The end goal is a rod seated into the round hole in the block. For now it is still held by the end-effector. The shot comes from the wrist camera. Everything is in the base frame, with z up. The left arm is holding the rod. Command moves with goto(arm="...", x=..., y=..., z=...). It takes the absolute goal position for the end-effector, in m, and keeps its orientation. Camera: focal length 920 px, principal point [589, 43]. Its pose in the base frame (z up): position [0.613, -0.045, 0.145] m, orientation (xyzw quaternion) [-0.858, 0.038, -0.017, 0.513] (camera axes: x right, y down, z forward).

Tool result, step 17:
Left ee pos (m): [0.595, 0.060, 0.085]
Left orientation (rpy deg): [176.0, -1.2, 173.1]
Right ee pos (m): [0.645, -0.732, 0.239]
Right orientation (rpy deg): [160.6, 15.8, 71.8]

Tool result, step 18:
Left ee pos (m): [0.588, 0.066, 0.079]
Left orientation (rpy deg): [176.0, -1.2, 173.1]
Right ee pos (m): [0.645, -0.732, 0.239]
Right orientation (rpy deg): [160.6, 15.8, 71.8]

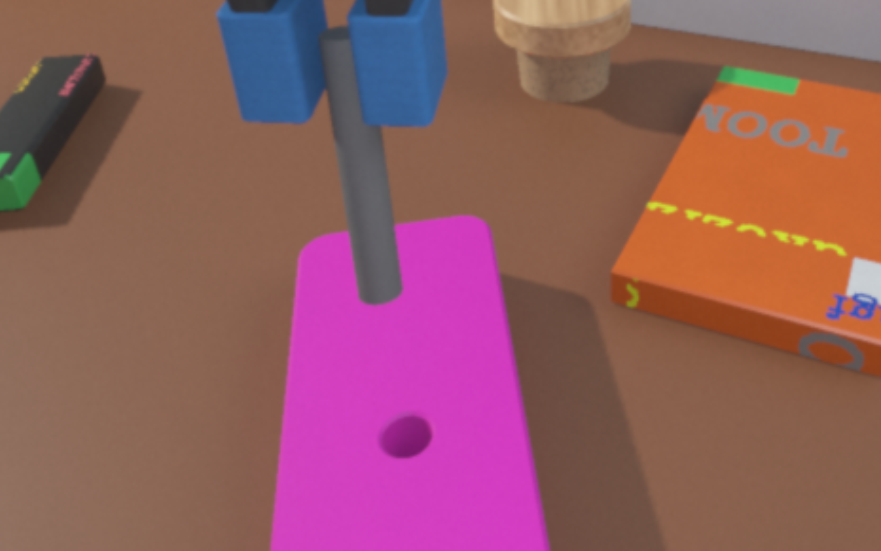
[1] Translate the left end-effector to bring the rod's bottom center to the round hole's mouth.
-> goto(arm="left", x=0.589, y=0.066, z=0.047)

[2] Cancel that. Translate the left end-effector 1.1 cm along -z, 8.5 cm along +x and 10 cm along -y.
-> goto(arm="left", x=0.673, y=-0.034, z=0.068)

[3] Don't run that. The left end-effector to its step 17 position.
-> goto(arm="left", x=0.595, y=0.060, z=0.085)
